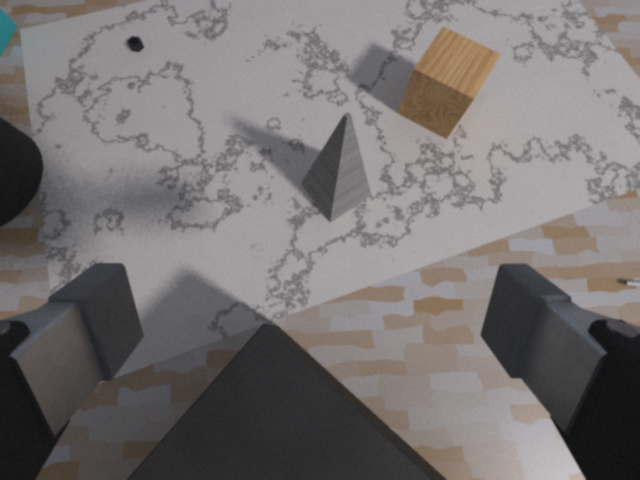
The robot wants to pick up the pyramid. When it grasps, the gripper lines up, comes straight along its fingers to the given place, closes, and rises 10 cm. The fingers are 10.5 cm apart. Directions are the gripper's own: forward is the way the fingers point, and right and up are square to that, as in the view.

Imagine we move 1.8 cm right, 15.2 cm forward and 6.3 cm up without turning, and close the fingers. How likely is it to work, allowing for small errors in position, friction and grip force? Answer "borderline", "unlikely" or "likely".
unlikely

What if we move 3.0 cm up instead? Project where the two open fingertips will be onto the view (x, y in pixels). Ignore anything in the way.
[109, 205] and [513, 207]
